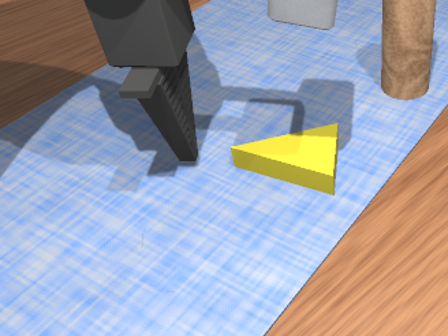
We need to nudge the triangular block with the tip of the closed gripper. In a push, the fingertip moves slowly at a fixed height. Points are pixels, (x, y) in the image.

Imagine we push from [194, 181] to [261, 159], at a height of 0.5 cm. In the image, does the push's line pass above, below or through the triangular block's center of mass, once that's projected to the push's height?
Above it

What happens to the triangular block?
It slides, and turns clockwise by about 25° (seen from above).
